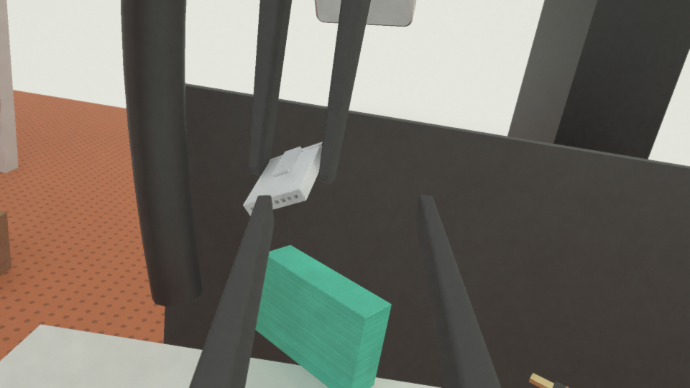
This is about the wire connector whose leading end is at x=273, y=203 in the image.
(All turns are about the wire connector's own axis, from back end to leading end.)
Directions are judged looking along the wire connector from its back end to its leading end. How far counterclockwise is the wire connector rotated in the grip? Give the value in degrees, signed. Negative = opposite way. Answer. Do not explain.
-25
